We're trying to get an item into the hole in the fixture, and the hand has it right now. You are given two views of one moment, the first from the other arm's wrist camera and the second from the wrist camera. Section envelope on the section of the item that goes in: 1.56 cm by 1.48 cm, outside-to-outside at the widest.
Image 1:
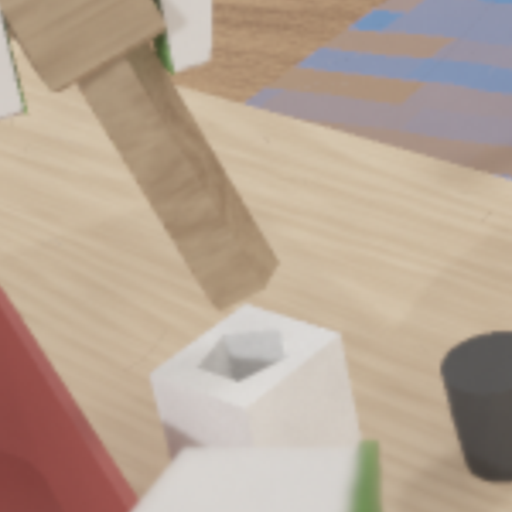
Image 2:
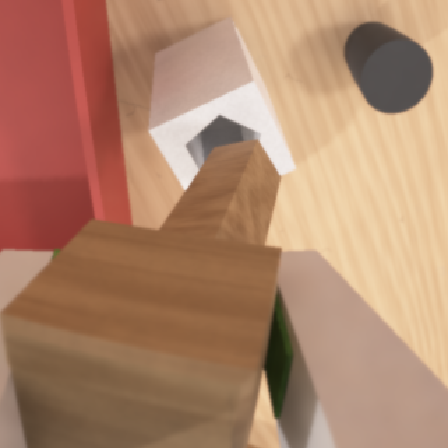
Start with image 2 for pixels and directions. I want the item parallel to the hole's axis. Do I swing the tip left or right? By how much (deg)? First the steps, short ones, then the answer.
Tip at (243, 172)
50 mm back along its center line: (186, 298)
If it were straight, that would be at (278, 359)
The difference has a component of 79.1 px left
At about 7.39 px/mm, that's 79.1 / 7.39 = 10.7 mm
Its rear end leans asin(10.7 / 50) = 12° that way, so its tip points right
=> Left, 12°
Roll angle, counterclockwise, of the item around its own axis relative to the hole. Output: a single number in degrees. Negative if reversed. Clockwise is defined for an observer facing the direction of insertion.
-28
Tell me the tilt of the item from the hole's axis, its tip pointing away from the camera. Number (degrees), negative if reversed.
15
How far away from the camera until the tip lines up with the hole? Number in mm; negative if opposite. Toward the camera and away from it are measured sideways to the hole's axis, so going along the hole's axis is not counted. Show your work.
Image 2: tip at (243, 172), hole at (224, 150)
Image 1: tip at (243, 286), hole at (245, 353)
Let g be the gap along the axis, d the offset away from image 2's camera, and s the offset to the right in image 2
s ≈ 3.2 mm
In image 2 it looks 5.3 mm out along the axis: 0.5 g + 0.87 d - 0.02 s = 5.3
In image 1 it looks 12.5 mm out along the axis: 0.85 g - 0.48 d + 0.21 s = 12.5
Solving: g = 13.1 mm, d = -1.4 mm
=> 1.4
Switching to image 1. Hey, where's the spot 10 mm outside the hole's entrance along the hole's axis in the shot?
(235, 309)
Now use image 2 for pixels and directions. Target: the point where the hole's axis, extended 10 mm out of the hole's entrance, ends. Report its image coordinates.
(228, 173)
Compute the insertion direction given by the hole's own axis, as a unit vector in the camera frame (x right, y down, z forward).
[0.02, -0.45, 0.89]
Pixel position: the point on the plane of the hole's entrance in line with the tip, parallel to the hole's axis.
(237, 142)
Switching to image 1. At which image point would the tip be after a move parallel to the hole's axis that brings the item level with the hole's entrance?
(255, 343)
